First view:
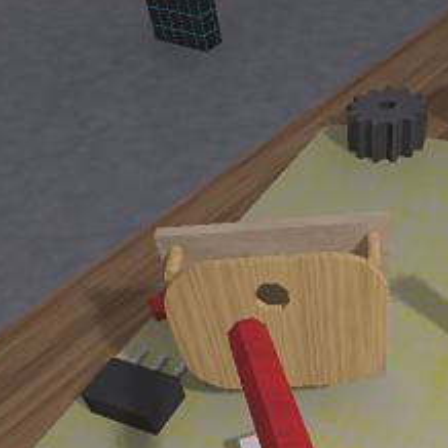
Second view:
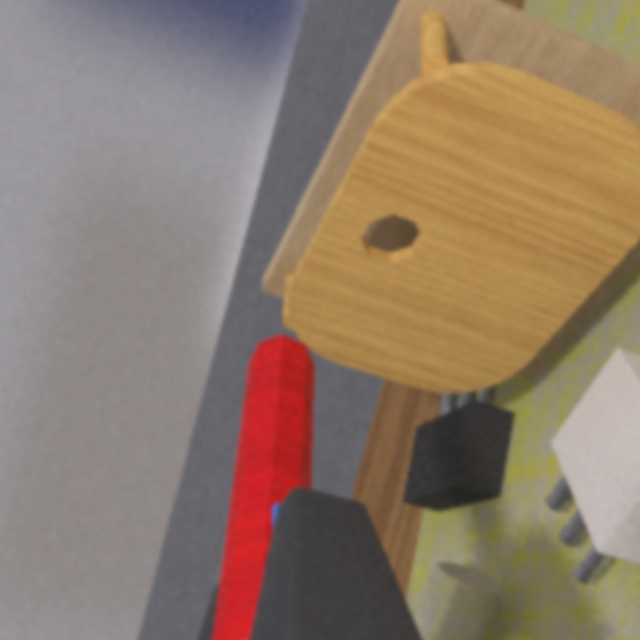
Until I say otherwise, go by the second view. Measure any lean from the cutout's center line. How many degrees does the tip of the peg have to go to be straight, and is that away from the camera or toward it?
17°, toward the camera

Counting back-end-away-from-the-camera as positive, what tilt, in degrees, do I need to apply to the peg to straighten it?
17 degrees

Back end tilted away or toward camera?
toward

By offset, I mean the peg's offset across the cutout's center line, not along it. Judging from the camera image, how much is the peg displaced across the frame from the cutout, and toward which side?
21.0 mm toward the left

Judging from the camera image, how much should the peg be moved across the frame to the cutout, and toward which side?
21.0 mm toward the right

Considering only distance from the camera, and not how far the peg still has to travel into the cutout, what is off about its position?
It is too close to the camera

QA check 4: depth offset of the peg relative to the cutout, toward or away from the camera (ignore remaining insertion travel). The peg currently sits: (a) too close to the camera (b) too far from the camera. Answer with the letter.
a

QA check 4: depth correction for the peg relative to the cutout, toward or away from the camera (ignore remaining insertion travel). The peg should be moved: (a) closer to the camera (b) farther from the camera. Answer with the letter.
b
